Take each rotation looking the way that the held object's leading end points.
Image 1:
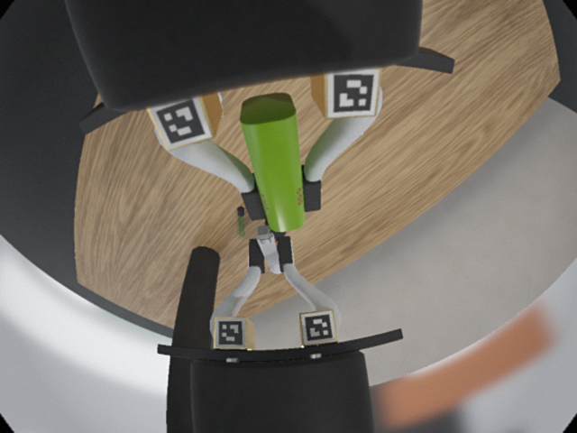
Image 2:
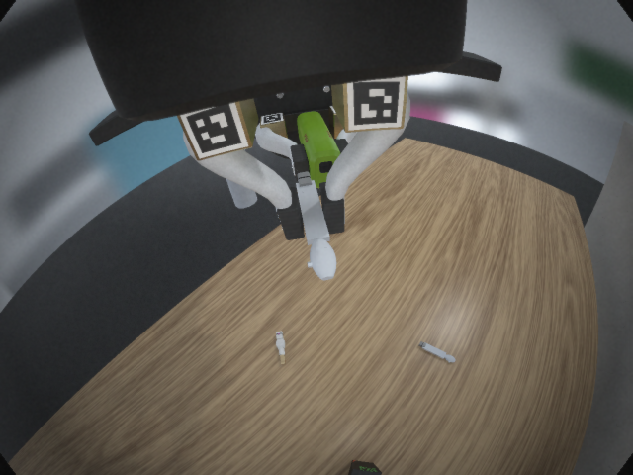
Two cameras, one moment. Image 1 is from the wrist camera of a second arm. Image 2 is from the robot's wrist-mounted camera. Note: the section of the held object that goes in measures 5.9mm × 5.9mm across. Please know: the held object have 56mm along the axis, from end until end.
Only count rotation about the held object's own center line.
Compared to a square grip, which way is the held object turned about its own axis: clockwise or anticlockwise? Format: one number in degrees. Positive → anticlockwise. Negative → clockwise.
-2

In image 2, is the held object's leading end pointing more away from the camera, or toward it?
Away
